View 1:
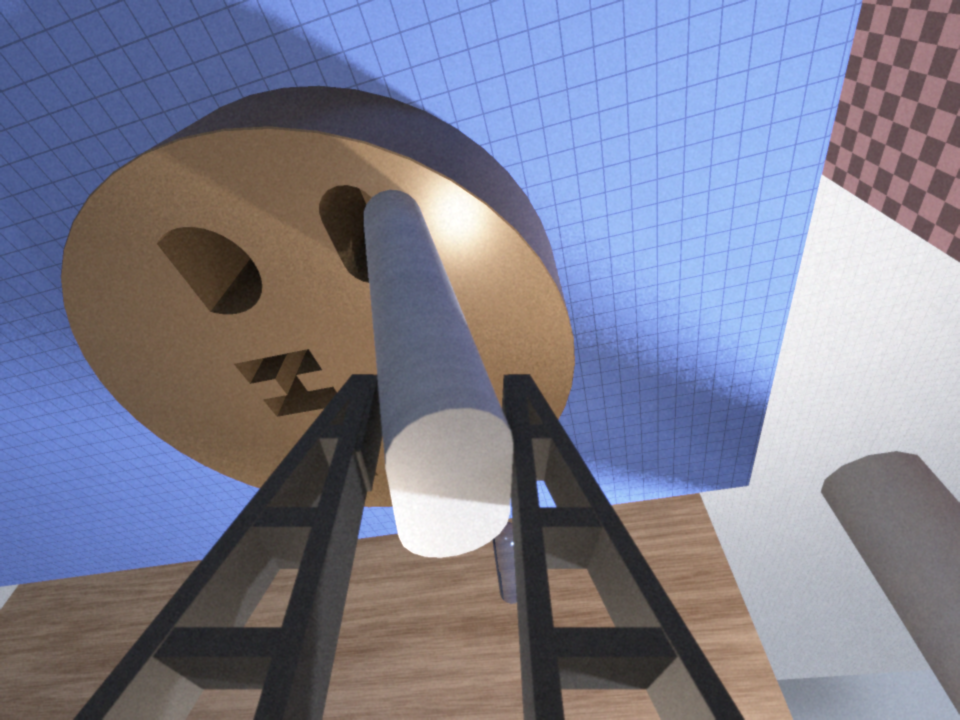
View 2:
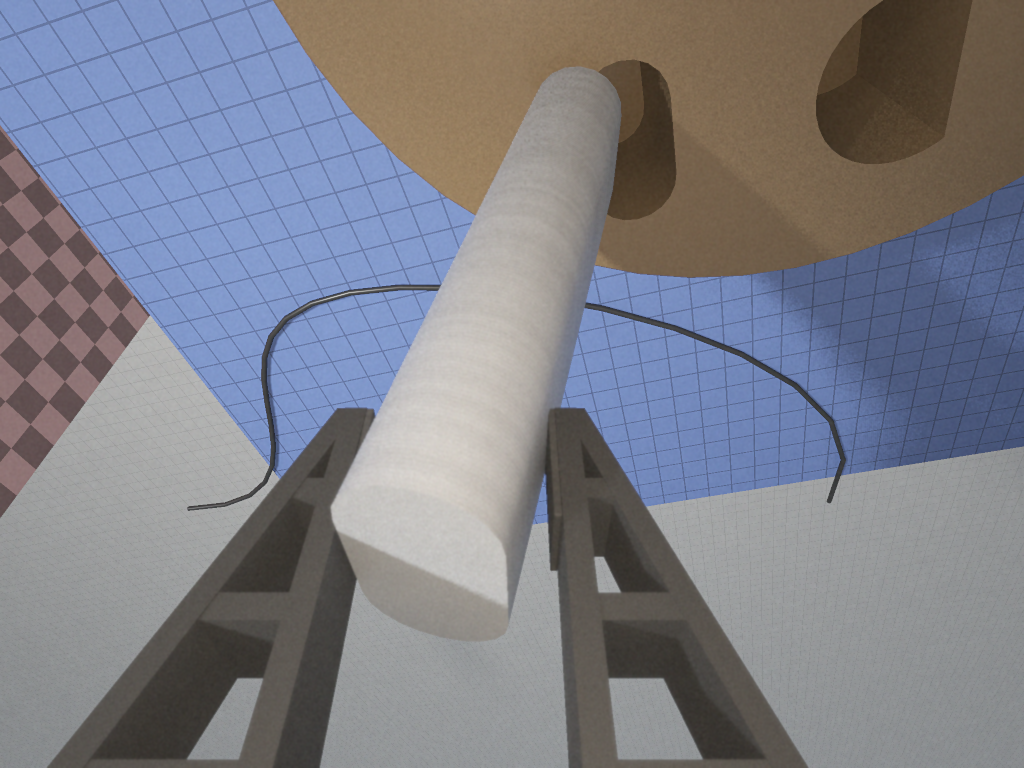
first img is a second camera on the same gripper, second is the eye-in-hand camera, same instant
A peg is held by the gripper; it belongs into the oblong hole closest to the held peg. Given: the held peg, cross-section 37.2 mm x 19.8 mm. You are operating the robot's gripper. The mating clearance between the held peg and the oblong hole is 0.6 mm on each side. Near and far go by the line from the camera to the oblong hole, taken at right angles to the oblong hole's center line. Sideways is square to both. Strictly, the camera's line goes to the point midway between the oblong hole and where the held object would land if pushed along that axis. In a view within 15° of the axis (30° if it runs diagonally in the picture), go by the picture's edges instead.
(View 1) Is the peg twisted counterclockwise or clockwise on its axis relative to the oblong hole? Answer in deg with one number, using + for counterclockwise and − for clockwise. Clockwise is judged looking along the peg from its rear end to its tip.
-14
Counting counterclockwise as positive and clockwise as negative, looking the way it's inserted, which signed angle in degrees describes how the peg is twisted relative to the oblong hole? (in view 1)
-14°
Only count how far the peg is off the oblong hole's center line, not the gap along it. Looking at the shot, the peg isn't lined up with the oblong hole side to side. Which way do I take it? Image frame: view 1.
Left
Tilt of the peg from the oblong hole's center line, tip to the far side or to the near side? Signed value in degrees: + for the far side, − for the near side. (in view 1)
+11
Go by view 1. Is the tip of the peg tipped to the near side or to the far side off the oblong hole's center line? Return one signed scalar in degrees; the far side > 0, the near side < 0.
+11
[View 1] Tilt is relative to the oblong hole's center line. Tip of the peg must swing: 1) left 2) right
2
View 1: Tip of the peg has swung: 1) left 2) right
1
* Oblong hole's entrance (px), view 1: (360, 238)
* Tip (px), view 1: (396, 243)
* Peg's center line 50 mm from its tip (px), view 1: (412, 314)
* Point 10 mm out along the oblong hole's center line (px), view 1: (354, 251)
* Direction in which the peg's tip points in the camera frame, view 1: [-0.23, -0.57, 0.79]
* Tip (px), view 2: (574, 150)
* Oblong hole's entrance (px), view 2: (628, 146)
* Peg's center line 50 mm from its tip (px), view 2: (529, 279)
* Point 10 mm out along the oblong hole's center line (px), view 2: (635, 163)
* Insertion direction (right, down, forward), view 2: [0.00, -0.66, 0.75]
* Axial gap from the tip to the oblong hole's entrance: 3.4 mm
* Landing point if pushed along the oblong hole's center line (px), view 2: (573, 144)
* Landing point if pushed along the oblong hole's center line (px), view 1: (397, 239)
